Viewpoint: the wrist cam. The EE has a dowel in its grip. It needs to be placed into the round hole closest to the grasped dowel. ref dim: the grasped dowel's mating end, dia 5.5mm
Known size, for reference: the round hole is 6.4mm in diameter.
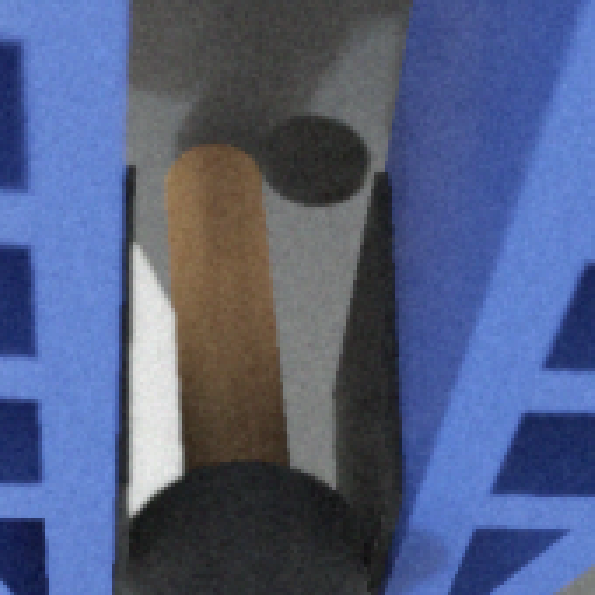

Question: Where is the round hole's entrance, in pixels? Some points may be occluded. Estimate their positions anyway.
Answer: [314, 161]
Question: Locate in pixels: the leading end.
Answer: [214, 184]
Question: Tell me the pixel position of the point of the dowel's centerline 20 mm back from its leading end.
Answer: [231, 416]
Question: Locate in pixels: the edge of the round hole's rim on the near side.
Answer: [323, 115]
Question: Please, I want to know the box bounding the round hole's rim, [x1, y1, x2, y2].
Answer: [258, 114, 370, 206]
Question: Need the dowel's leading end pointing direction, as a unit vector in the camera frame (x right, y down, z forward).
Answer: [-0.07, -0.72, 0.69]
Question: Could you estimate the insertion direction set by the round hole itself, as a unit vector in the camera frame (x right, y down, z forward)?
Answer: [0.10, -0.73, 0.67]
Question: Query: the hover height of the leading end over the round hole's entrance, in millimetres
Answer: 1.8
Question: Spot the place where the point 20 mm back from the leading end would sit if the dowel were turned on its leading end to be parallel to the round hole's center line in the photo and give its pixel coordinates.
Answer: [168, 423]
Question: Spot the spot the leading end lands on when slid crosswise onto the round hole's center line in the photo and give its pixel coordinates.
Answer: [311, 180]
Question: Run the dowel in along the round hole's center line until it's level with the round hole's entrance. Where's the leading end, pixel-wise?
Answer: [217, 165]
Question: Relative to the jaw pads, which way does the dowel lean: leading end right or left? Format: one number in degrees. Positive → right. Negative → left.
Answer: -1
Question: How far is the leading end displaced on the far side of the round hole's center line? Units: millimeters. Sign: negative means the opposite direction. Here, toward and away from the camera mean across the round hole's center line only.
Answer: 1.5
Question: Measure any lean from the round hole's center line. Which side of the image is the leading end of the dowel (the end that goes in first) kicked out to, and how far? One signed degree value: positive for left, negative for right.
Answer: 9°
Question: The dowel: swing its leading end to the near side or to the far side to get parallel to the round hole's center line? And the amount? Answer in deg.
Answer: 3° to the near side
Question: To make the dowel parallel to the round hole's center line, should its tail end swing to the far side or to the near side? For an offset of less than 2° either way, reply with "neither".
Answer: Far side
